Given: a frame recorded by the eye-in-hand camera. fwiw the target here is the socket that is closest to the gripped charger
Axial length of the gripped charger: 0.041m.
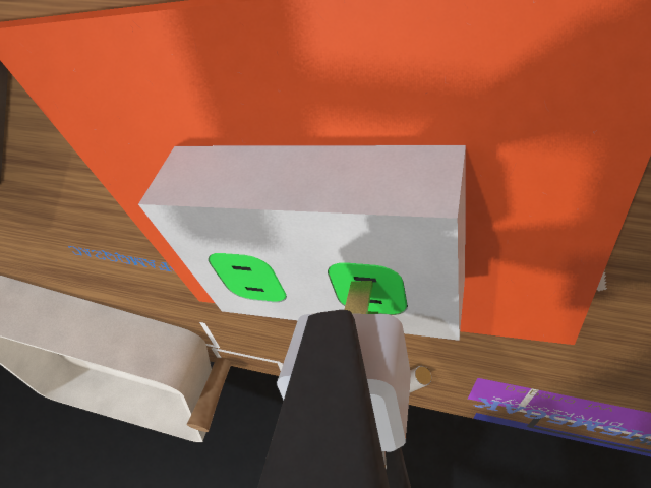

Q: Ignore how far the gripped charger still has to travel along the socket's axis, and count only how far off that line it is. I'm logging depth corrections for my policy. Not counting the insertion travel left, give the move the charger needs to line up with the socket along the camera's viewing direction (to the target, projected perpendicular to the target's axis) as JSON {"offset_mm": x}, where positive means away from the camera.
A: {"offset_mm": 2}

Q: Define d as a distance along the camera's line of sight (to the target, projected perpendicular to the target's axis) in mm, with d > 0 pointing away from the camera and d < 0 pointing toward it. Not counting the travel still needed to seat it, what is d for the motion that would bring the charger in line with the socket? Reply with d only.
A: 2

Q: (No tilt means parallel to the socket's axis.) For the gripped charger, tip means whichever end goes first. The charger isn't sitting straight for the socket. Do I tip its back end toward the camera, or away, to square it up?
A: Away

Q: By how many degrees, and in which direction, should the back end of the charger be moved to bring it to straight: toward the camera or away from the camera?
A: 15°, away from the camera

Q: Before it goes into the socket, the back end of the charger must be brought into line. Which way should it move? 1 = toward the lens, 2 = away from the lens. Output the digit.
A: 2
